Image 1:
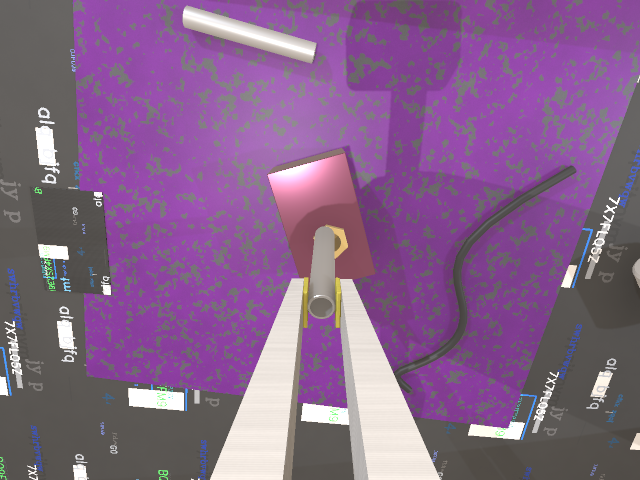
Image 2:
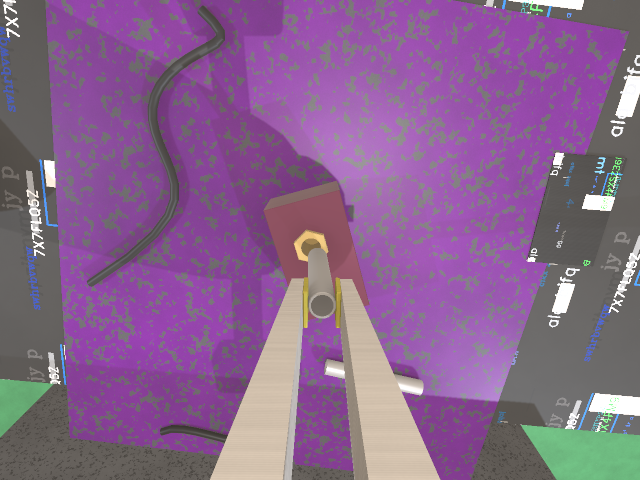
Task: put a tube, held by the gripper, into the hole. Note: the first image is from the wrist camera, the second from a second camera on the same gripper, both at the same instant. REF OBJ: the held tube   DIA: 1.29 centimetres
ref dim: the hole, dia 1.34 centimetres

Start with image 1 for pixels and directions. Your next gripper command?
Swing the tube's rear end 2.1° right and 5.2° closer to the camera, pivoting on its tip. Move the tube 3.9 mm right and 6.2 mm farther from the camera. Then push it straight in.
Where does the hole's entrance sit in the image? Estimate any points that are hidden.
(331, 242)
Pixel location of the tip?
(324, 235)
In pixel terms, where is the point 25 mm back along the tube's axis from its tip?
(323, 251)
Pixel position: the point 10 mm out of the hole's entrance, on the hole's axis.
(331, 247)
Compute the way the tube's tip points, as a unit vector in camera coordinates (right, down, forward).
[0.03, -0.39, 0.92]
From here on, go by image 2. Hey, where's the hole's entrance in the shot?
(311, 247)
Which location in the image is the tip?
(317, 257)
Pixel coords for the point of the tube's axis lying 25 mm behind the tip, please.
(318, 267)
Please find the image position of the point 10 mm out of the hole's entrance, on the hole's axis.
(310, 252)
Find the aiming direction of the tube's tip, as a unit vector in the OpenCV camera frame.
[-0.03, -0.21, 0.98]
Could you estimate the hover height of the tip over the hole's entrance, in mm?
2.2
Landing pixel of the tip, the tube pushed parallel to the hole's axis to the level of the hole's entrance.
(317, 255)
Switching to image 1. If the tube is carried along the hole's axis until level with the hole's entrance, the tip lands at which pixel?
(324, 234)
